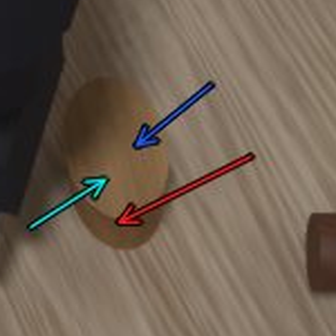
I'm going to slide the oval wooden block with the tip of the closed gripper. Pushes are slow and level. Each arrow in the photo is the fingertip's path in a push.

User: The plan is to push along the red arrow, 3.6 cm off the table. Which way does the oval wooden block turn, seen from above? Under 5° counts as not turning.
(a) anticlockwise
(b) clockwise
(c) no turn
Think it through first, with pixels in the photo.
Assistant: The push goes from (251, 156) to (119, 222).
In the photo, it goes mostly left.
The center of mass is at (115, 164). Projected to the push's height, it's at (115, 153).
The push's line passes below the center of mass.
Pushing left, below the center of mass, turns it clockwise.
Answer: b
